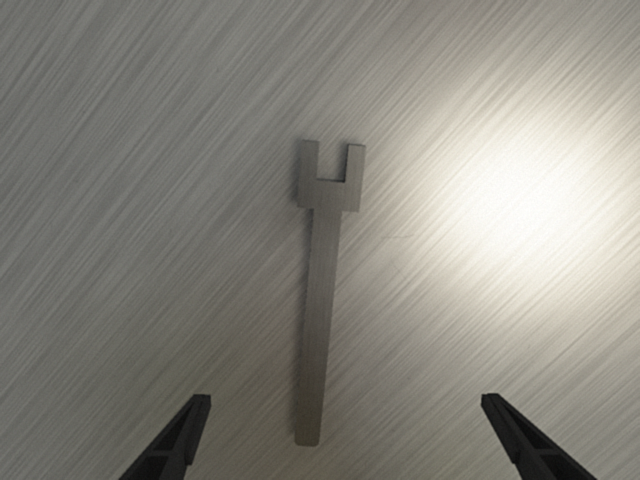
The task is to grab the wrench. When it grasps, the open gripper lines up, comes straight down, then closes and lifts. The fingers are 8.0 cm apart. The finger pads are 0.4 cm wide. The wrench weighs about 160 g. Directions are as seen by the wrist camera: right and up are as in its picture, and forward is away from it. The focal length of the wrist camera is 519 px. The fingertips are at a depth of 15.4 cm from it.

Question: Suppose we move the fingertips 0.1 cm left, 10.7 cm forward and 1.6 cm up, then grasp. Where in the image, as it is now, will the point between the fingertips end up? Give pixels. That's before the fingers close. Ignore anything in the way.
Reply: [334, 302]

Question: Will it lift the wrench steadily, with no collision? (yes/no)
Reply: no

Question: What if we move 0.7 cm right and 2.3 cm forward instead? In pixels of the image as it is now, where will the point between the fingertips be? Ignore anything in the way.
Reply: [364, 378]

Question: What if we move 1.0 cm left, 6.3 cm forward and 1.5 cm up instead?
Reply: [313, 318]
